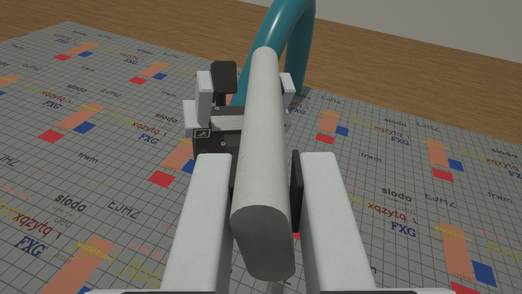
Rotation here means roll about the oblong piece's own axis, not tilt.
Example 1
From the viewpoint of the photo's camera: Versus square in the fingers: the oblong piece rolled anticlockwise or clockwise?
anticlockwise
